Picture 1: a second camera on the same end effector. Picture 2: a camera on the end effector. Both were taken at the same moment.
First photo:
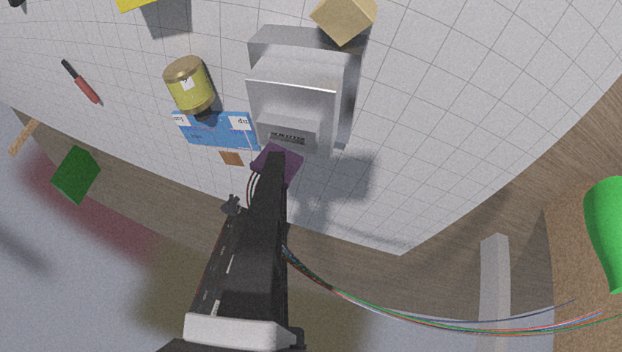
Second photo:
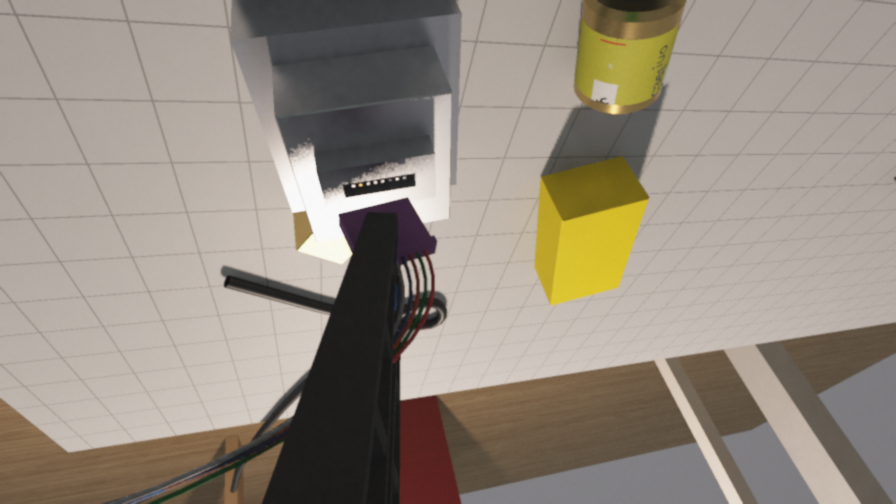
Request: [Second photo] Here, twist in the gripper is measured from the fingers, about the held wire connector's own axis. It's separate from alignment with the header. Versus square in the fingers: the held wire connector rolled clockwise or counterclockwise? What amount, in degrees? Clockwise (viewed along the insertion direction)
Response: Clockwise, 7.8°
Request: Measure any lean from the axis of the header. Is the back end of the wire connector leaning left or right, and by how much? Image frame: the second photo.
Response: Right, 12.2°
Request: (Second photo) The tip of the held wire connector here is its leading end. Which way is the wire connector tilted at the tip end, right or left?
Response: Left
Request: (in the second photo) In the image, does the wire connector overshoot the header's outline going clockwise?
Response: Yes.
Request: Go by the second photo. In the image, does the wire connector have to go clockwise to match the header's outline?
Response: No.
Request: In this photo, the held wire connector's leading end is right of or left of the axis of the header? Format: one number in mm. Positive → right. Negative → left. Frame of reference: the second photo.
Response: -3.1
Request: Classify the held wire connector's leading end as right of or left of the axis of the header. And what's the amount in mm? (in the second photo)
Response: Left, 3.1 mm
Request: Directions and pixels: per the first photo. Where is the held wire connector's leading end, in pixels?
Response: [286, 151]
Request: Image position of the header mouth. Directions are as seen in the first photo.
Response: [286, 138]
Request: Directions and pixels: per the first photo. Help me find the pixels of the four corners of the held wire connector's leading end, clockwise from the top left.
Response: [270, 140], [304, 157], [303, 162], [270, 145]
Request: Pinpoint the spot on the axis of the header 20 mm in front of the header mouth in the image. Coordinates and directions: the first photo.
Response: [272, 169]
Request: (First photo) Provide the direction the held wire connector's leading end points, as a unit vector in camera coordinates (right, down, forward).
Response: [0.45, -0.72, 0.52]
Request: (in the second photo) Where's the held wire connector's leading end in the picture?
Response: [373, 210]
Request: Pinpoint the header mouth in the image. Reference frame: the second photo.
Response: [380, 185]
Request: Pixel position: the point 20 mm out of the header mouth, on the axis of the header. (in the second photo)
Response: [392, 242]
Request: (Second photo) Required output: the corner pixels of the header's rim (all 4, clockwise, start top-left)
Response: [342, 184], [415, 172], [416, 186], [345, 198]
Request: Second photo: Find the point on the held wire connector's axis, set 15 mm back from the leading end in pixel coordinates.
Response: [395, 252]
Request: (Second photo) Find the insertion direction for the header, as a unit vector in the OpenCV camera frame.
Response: [-0.23, -0.79, 0.57]
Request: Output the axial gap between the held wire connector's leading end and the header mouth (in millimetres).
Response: 8.2 mm
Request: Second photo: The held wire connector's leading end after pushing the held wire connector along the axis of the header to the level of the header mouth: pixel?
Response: [368, 187]
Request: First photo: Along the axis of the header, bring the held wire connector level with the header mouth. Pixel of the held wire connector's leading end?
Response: [291, 139]
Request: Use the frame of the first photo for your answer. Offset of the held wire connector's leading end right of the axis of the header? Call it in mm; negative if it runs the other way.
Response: +2.9
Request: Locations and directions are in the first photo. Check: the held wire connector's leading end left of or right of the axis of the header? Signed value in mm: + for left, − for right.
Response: -2.9
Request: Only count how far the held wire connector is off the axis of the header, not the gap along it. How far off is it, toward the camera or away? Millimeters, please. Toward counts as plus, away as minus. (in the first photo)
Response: +1.1 mm
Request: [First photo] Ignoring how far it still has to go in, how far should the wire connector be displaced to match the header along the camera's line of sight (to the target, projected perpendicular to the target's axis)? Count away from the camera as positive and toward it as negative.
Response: +1.1 mm
